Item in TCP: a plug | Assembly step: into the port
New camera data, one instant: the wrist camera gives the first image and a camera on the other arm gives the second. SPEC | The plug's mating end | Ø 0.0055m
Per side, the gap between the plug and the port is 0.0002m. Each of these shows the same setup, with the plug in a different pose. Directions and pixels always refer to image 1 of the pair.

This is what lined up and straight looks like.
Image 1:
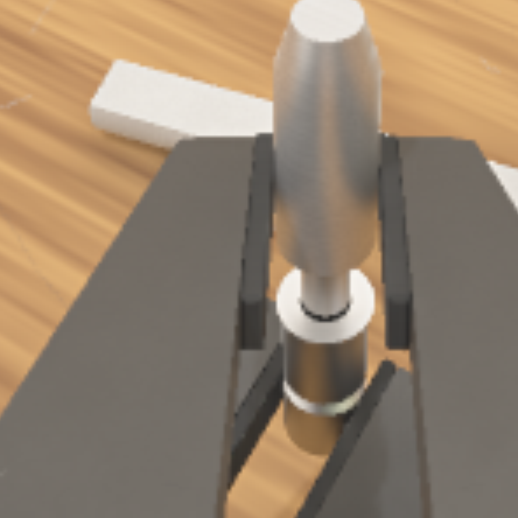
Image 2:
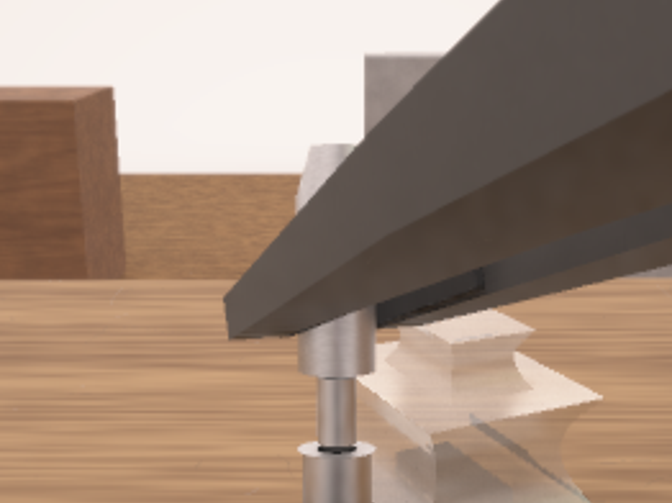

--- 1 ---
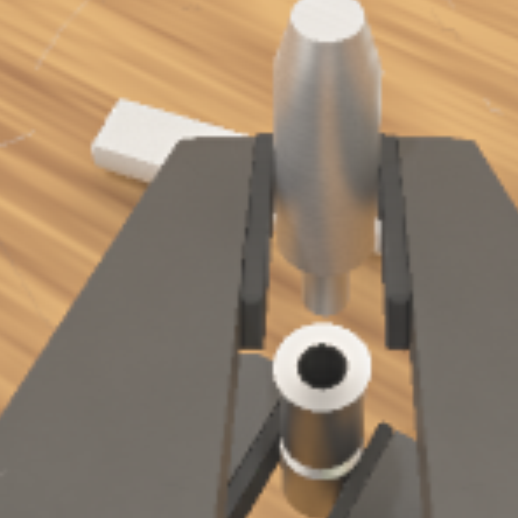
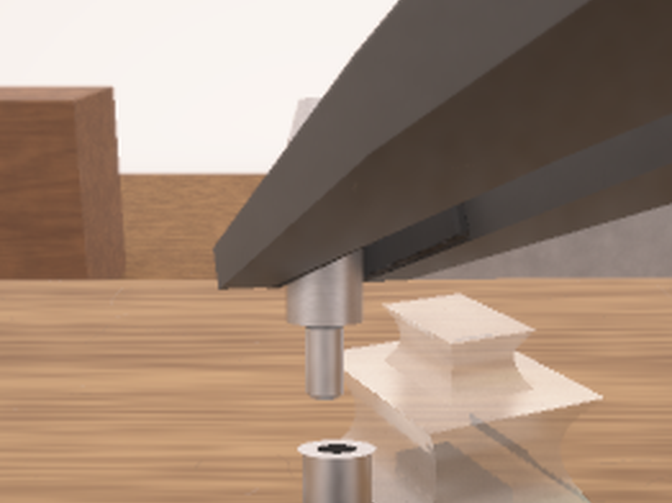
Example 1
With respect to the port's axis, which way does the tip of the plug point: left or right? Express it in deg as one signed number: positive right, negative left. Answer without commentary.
0
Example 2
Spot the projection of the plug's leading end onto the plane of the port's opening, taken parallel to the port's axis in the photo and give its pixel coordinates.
[325, 337]

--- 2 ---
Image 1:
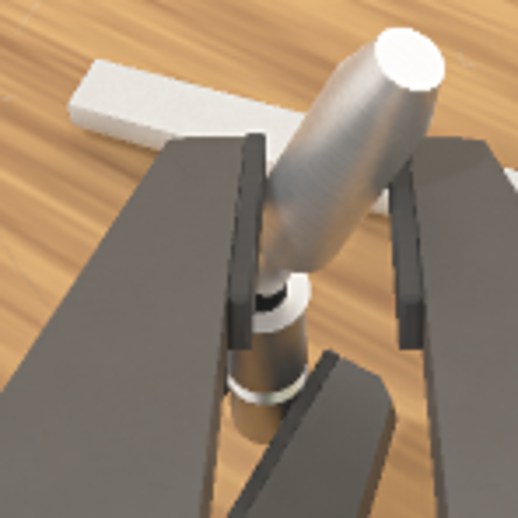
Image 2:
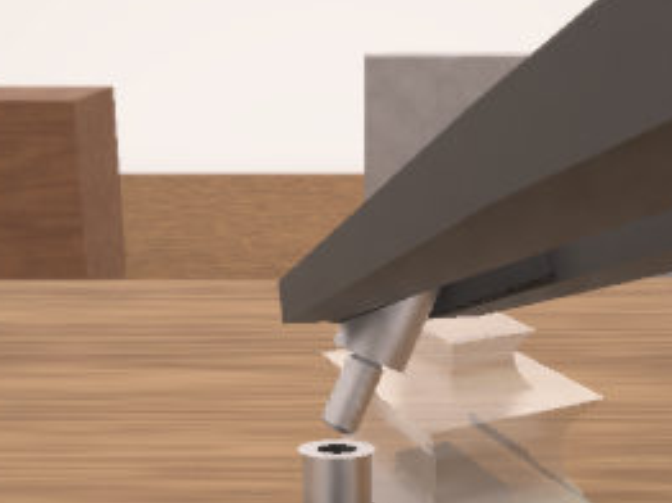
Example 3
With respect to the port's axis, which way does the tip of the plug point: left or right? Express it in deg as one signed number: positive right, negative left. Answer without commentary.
-22
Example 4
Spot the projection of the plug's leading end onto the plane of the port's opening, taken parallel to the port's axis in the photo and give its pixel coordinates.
[262, 291]

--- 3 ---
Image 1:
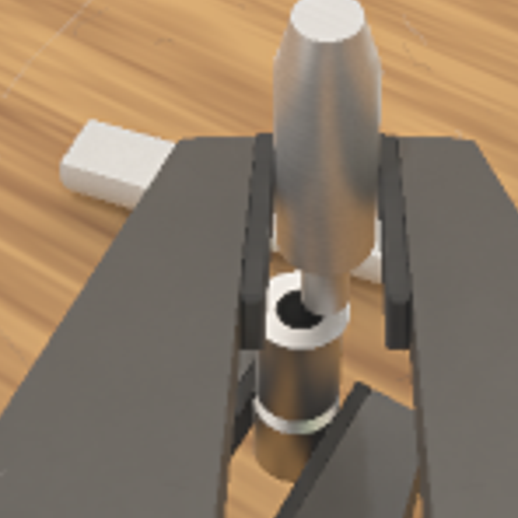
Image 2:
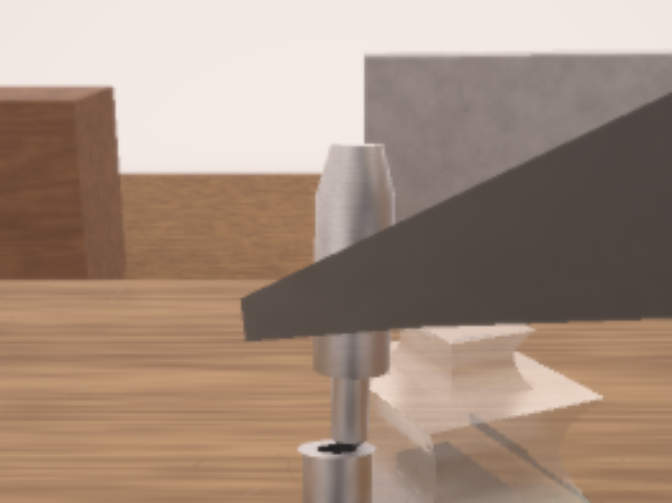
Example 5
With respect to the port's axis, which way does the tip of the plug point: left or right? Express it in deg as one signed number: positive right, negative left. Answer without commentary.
+2
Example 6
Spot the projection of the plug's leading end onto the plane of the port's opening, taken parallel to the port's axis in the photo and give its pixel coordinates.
[325, 302]

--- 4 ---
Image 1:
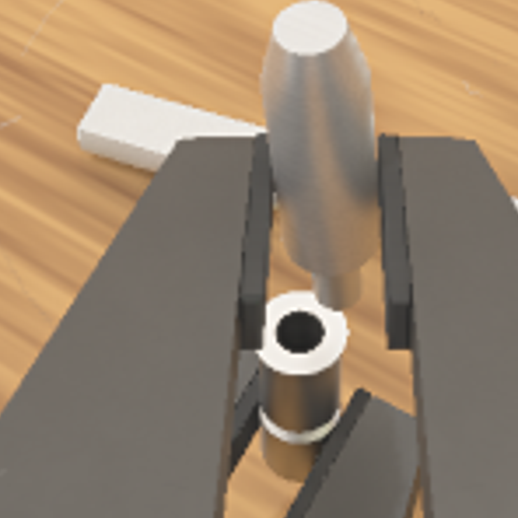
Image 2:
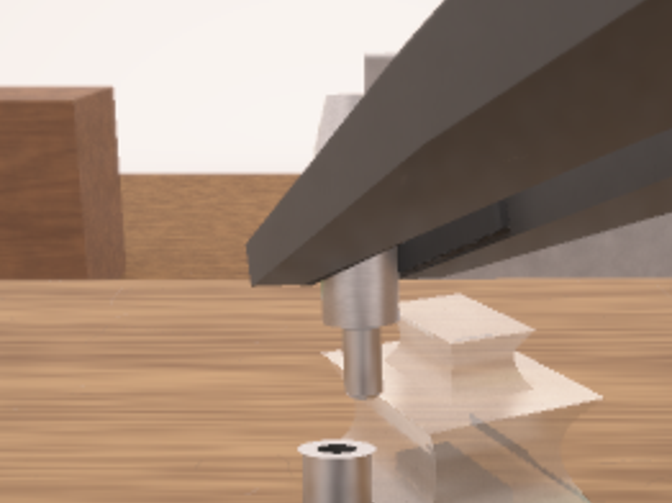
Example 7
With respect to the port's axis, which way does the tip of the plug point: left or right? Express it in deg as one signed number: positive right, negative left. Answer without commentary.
+4
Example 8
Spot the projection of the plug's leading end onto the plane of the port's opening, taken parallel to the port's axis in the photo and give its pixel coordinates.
[338, 333]

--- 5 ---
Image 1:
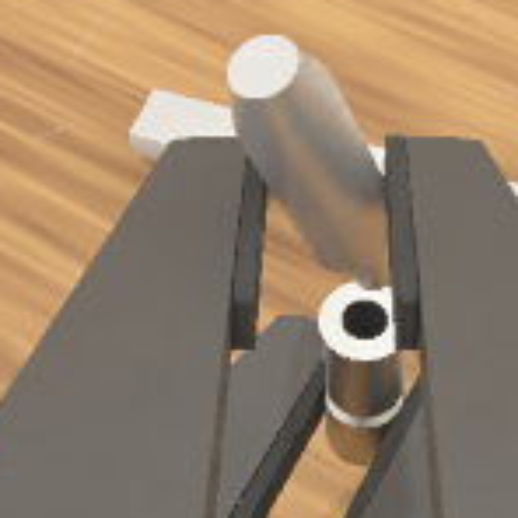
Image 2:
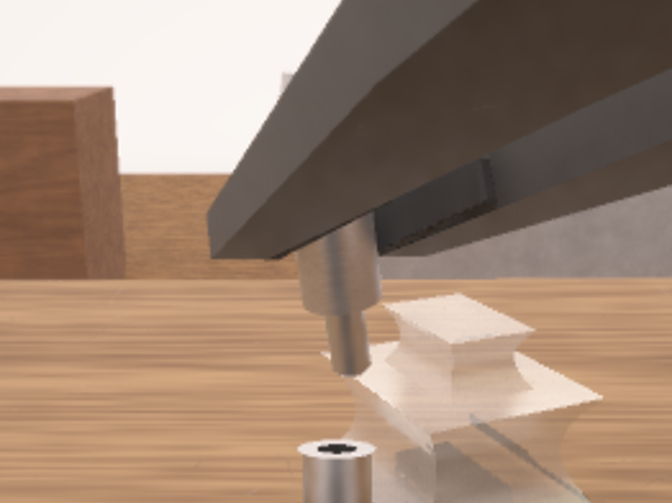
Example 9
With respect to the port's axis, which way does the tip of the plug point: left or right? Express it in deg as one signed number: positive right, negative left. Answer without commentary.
+15
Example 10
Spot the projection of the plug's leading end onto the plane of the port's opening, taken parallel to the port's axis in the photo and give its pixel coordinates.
[376, 334]
